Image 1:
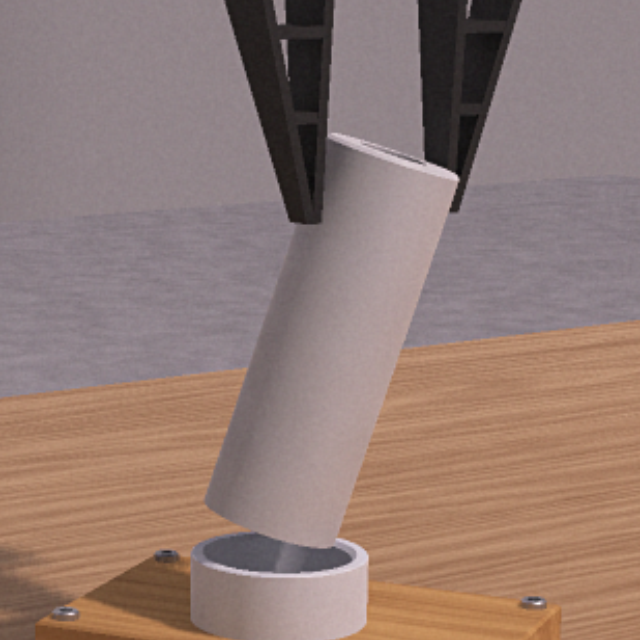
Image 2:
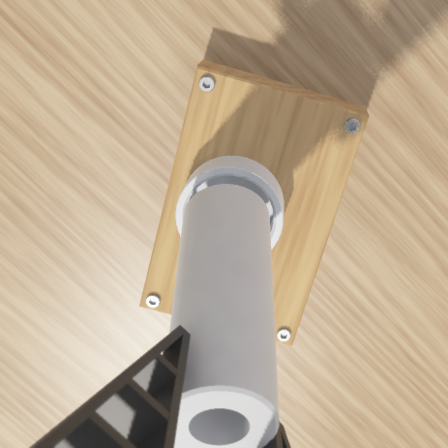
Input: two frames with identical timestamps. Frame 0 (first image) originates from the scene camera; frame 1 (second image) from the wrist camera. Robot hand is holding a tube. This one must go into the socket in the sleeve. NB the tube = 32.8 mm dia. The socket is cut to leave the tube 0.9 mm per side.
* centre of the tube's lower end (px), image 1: (269, 521)
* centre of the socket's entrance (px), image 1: (279, 552)
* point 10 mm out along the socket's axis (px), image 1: (280, 511)
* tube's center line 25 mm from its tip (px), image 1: (302, 423)
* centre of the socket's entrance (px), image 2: (229, 218)
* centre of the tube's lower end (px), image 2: (226, 219)
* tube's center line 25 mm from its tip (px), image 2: (225, 263)
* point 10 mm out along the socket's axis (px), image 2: (226, 228)
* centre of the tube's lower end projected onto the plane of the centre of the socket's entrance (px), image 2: (228, 212)
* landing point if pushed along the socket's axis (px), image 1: (268, 552)

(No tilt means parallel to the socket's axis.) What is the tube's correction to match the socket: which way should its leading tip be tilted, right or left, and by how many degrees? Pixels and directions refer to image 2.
Right, 8 degrees

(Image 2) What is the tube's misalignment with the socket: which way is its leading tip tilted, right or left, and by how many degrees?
Left, 8 degrees

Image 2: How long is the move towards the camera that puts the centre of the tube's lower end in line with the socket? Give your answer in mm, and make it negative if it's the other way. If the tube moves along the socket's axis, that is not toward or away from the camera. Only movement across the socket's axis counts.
-2.4

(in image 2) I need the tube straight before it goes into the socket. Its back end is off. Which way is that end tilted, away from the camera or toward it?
Away from the camera.

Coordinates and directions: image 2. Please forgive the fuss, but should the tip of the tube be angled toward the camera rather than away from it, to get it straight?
No

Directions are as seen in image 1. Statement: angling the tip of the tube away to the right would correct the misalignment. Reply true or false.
true

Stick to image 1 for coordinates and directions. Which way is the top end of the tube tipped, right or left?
It's tipped right.
